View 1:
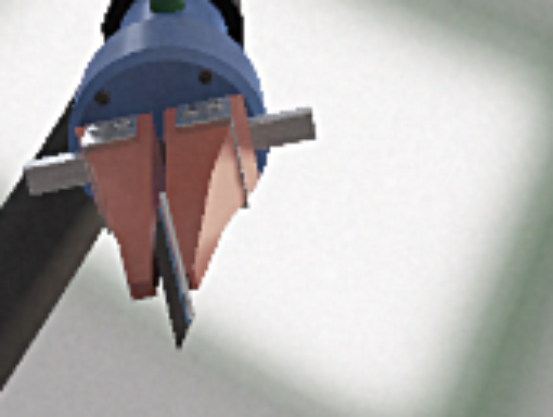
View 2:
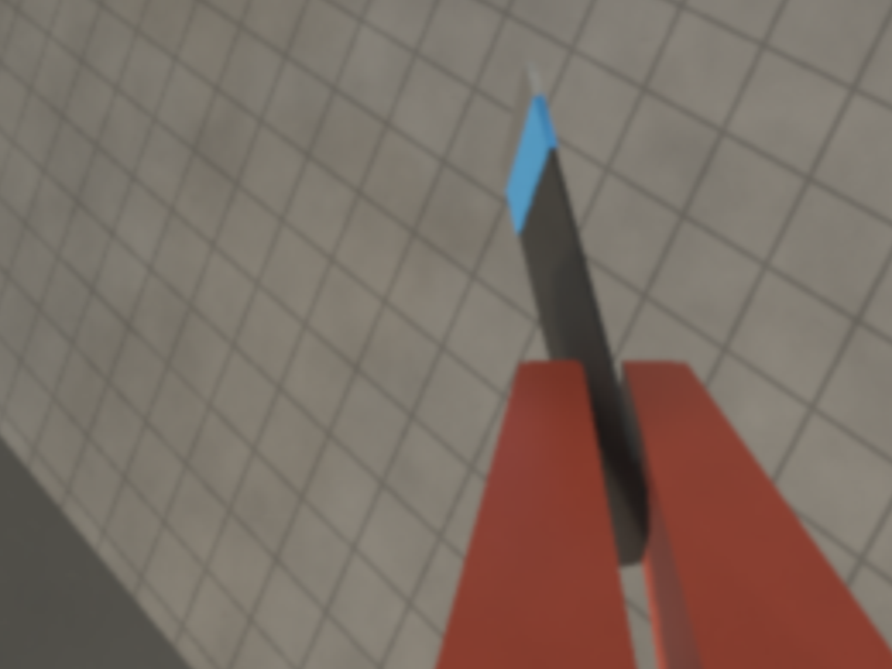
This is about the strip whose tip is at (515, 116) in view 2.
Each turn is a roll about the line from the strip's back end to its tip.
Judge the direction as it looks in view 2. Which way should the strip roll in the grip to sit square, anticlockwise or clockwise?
Anticlockwise
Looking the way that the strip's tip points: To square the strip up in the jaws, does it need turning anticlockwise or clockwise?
Anticlockwise
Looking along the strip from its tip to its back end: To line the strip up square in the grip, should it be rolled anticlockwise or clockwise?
Clockwise
